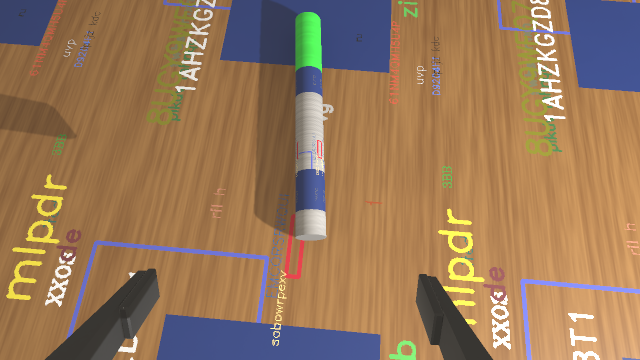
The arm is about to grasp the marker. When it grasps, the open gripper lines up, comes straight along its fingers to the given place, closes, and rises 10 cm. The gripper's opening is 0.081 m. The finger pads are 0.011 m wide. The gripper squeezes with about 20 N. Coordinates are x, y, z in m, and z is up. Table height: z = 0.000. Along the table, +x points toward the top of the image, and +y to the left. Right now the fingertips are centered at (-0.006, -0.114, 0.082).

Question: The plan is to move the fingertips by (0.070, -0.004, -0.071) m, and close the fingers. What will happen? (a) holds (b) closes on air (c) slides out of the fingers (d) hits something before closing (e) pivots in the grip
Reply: a
